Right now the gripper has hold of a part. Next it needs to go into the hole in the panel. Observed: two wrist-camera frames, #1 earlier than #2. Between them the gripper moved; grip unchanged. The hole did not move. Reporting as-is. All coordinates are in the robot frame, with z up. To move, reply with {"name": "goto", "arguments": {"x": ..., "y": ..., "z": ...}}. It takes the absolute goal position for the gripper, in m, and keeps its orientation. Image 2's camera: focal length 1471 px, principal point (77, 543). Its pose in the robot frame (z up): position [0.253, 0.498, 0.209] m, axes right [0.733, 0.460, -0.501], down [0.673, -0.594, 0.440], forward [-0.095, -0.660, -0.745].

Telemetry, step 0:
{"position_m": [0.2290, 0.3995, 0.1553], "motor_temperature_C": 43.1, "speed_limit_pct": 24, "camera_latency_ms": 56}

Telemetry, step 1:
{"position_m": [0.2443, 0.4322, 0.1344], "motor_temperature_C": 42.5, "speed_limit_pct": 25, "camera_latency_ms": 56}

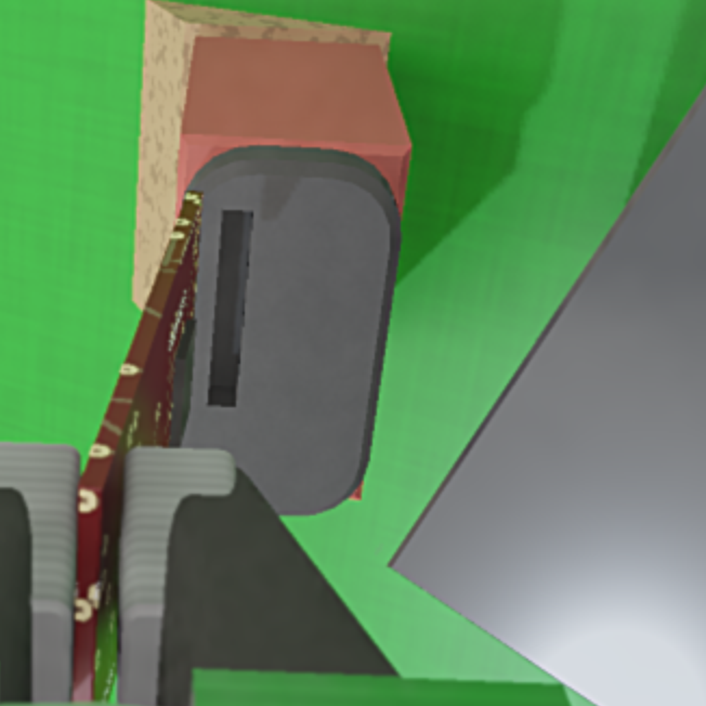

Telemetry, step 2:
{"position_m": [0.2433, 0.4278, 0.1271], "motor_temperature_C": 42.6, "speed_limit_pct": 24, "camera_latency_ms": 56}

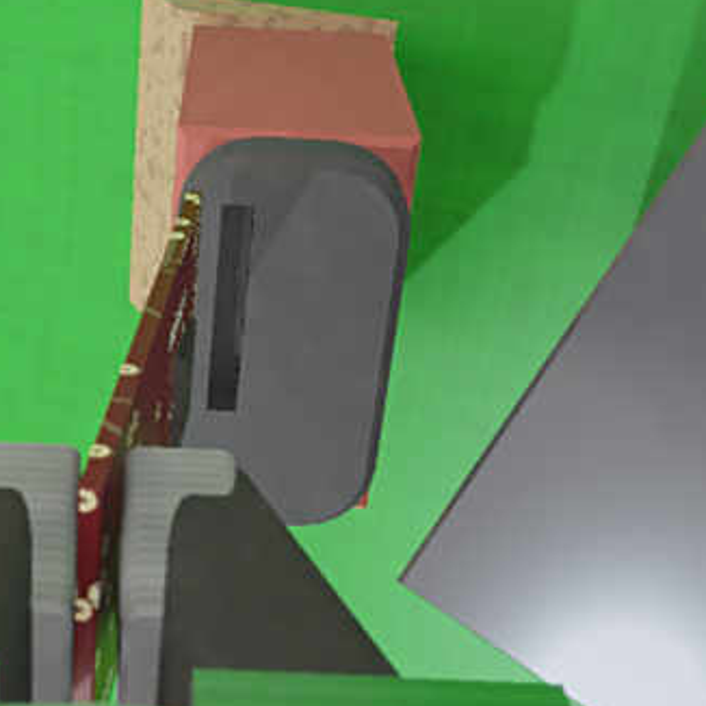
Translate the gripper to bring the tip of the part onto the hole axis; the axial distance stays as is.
{"name": "goto", "arguments": {"x": 0.2496, "y": 0.4253, "z": 0.1252}}

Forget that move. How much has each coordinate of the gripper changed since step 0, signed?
[0.0143, 0.0283, -0.0282]

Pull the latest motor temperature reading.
42.6 C
